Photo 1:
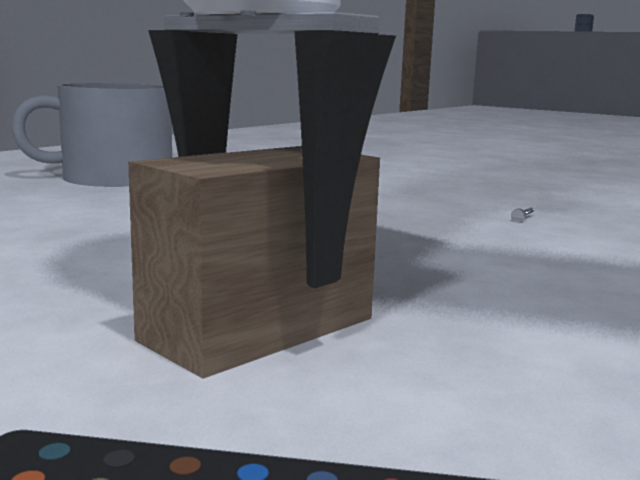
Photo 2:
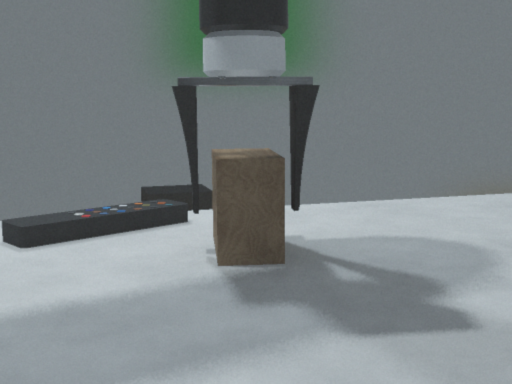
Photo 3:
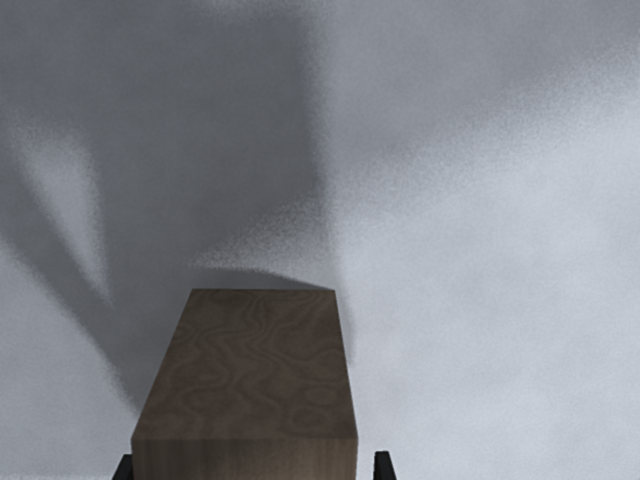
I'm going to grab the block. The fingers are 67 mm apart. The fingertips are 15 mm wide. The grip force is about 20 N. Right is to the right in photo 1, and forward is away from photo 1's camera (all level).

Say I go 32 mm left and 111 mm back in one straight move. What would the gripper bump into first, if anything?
The block
